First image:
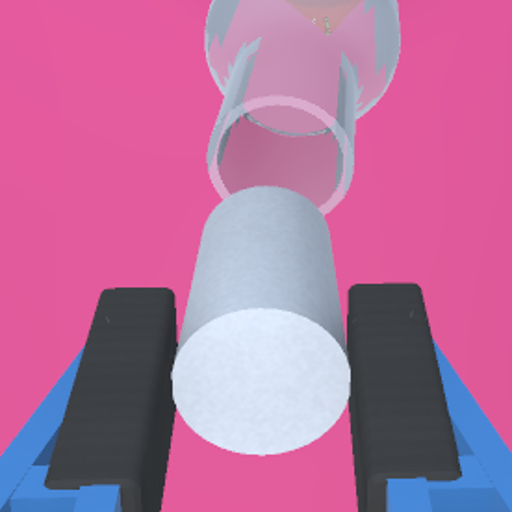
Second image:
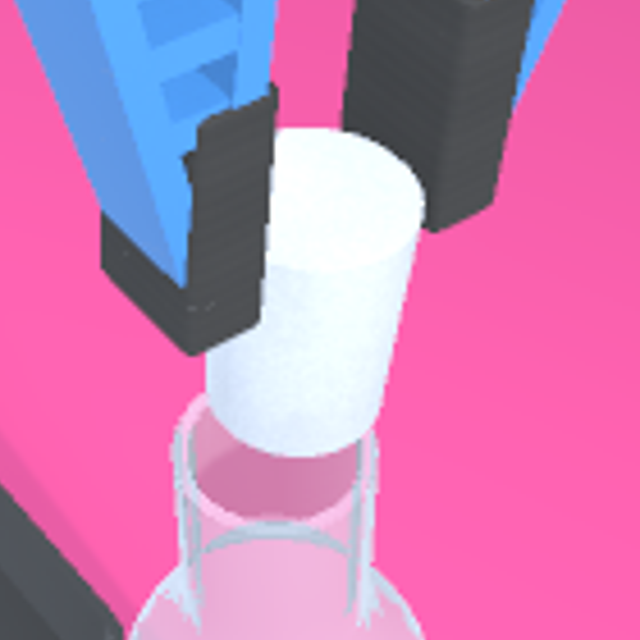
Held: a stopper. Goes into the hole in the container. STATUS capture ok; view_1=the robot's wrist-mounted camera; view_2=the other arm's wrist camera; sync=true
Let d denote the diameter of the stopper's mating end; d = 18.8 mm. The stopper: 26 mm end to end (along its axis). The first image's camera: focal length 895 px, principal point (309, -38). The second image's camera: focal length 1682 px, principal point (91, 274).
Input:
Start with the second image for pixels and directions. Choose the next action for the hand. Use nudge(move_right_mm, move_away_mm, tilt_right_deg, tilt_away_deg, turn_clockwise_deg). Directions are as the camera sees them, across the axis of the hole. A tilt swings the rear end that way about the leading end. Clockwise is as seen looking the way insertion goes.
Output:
nudge(-2.0, 3.5, -4, -3, 0)
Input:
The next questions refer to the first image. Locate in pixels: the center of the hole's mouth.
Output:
(280, 162)
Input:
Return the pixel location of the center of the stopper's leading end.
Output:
(266, 242)
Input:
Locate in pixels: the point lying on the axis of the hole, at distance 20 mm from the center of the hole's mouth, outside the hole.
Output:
(266, 239)
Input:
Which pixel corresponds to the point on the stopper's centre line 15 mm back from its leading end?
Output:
(263, 315)
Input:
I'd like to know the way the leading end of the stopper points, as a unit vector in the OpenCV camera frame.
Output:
[-0.03, -0.30, 0.95]
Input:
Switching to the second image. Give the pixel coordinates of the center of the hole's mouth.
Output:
(274, 449)
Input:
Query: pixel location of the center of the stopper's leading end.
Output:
(293, 389)
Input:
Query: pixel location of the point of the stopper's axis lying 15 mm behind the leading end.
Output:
(304, 284)
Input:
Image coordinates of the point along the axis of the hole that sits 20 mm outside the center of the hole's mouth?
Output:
(273, 330)
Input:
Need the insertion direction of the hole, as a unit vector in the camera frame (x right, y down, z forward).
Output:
[0.08, 0.68, 0.73]
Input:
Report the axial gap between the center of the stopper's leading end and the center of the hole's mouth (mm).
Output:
14.8 mm
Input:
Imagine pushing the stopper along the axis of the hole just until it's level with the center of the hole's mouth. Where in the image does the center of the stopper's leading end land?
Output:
(293, 475)
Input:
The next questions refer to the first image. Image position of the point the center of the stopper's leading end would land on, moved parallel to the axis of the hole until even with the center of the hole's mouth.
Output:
(276, 185)
